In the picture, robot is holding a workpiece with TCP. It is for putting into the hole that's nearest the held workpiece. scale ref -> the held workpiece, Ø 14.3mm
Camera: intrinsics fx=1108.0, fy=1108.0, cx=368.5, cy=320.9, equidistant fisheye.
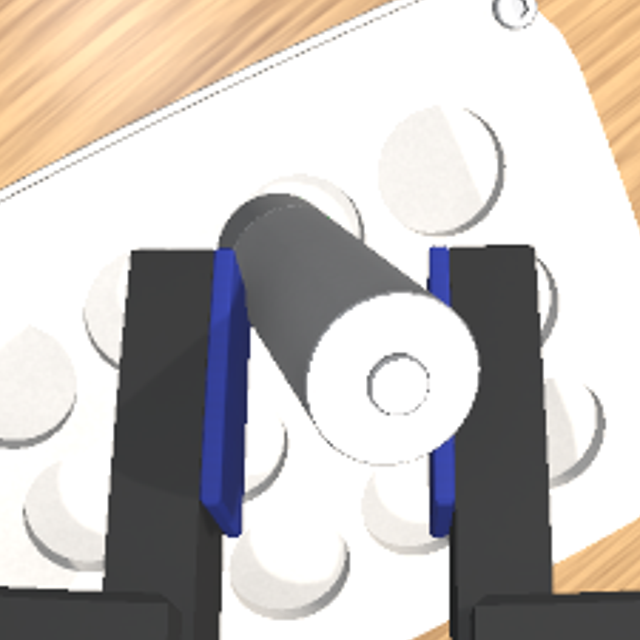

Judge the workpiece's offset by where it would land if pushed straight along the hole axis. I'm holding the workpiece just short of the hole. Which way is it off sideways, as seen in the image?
Left.

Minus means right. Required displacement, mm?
-3.5 mm

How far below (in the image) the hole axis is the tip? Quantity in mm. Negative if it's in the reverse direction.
0.1

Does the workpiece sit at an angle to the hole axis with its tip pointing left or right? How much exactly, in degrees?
2.5° left

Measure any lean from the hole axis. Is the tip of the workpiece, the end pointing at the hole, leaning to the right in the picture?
No

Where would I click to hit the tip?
(275, 251)

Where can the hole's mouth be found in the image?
(298, 241)

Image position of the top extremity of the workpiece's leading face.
(274, 192)

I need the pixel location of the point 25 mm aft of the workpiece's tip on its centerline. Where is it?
(322, 302)

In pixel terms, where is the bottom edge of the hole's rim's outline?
(299, 307)

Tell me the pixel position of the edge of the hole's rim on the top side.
(297, 173)

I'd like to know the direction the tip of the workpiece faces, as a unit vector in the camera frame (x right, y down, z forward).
[-0.27, -0.26, 0.93]

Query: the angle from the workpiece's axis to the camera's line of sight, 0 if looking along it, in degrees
15.9

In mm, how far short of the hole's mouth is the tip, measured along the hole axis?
Can't tell exactly when looking along the axis: about 0 to 14 mm. A look from the side would settle it.

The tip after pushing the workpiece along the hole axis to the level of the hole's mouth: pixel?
(270, 244)
